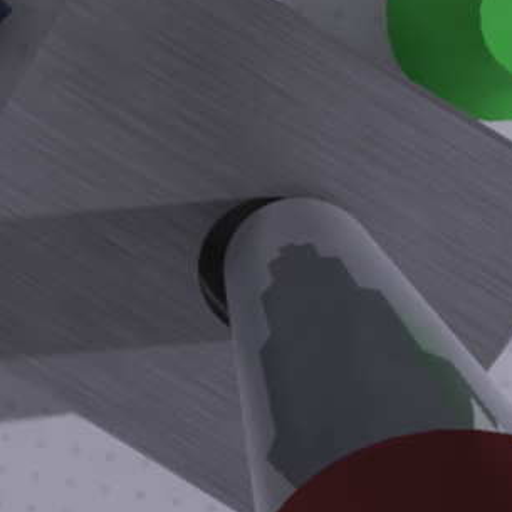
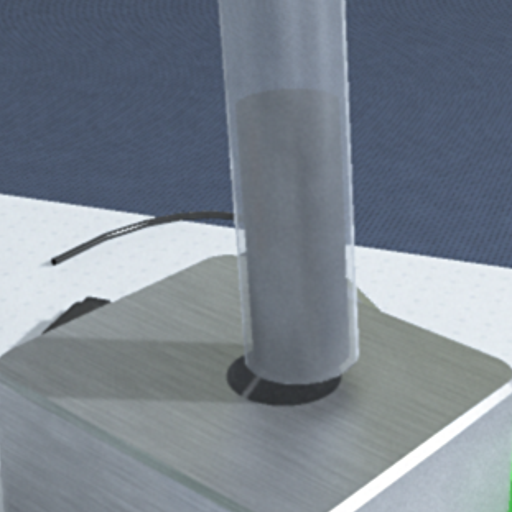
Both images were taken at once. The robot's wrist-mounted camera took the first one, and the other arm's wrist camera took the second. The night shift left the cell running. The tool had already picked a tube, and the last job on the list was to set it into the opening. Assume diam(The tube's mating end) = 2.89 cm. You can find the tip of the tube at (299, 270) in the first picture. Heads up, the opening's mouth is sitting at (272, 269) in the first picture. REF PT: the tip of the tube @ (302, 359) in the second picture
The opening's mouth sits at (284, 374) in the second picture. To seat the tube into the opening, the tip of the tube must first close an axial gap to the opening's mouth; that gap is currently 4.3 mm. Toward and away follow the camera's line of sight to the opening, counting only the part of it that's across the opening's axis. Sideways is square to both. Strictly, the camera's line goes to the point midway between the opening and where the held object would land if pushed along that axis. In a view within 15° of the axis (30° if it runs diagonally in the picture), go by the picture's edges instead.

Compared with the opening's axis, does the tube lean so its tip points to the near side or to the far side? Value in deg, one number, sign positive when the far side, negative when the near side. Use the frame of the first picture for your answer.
4

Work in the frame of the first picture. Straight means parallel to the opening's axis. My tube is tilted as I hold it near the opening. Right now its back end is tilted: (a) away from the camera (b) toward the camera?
b

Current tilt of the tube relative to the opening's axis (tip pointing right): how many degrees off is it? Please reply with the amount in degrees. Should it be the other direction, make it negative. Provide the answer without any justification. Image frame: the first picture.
2

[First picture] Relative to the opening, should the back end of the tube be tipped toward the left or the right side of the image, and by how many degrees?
Toward the right side, 2 degrees
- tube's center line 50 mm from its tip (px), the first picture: (341, 364)
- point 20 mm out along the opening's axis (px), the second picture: (284, 306)
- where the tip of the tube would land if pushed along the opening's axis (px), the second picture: (301, 374)
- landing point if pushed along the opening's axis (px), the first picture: (295, 264)
